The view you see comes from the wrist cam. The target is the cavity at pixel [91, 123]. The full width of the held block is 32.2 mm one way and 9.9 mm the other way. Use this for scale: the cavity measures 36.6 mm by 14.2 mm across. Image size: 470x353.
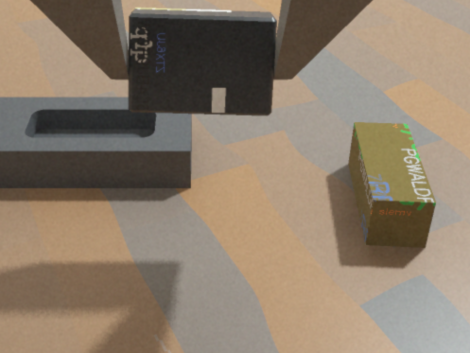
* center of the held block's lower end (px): (199, 108)
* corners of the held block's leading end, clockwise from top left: (134, 101), (264, 105), (268, 116), (131, 112)
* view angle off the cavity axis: 56°
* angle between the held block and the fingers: 44°
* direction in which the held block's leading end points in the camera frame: [-0.03, 0.97, 0.24]
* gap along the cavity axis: 24 mm
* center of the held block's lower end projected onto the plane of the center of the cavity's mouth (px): (200, 189)
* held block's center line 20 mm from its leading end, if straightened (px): (199, 30)
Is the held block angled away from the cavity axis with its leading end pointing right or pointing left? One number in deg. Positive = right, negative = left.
-4
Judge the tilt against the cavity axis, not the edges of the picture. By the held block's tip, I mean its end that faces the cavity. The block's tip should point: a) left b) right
b
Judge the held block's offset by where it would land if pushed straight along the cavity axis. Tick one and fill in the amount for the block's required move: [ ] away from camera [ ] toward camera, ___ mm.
Away from camera, 32 mm
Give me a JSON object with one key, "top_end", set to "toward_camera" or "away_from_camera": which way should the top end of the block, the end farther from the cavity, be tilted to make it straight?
{"top_end": "toward_camera"}
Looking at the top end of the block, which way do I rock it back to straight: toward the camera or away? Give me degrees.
Toward the camera, 16°
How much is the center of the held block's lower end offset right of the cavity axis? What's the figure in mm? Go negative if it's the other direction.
28
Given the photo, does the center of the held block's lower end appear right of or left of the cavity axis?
right
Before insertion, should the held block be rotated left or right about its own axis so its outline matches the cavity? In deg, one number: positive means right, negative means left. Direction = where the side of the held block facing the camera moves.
0
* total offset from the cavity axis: 42 mm
